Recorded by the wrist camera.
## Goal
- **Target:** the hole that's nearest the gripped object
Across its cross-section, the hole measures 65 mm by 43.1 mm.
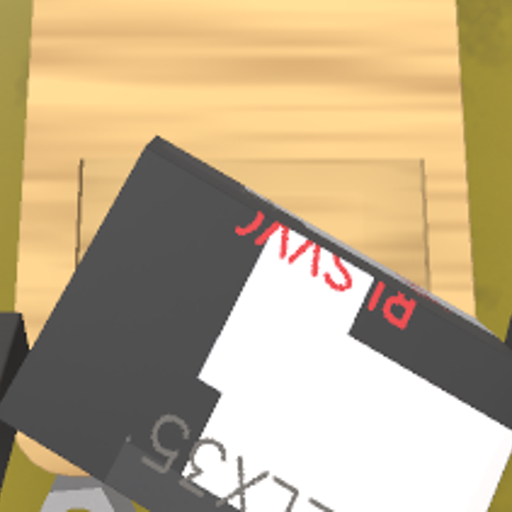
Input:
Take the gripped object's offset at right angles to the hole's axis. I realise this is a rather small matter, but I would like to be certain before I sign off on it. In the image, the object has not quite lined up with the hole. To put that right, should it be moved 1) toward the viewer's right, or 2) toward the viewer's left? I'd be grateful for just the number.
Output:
2
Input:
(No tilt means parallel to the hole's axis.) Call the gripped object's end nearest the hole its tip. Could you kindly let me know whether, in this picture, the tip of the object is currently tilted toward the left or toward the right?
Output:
The tip is tilted toward the left.
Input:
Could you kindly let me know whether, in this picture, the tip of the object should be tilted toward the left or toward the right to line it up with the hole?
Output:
The tip should be tilted toward the right.
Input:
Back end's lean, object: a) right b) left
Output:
a
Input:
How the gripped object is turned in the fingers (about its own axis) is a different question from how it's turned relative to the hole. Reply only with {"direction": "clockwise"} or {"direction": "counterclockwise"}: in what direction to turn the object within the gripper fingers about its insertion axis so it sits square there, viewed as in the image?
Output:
{"direction": "counterclockwise"}
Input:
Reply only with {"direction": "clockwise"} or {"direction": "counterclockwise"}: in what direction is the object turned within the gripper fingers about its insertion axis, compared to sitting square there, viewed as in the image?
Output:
{"direction": "clockwise"}
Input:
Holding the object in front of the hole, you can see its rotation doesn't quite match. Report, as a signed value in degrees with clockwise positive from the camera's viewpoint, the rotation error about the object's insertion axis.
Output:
+29 degrees
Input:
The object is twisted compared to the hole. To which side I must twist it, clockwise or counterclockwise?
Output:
Counterclockwise
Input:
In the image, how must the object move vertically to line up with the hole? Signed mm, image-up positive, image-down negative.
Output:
+2 mm
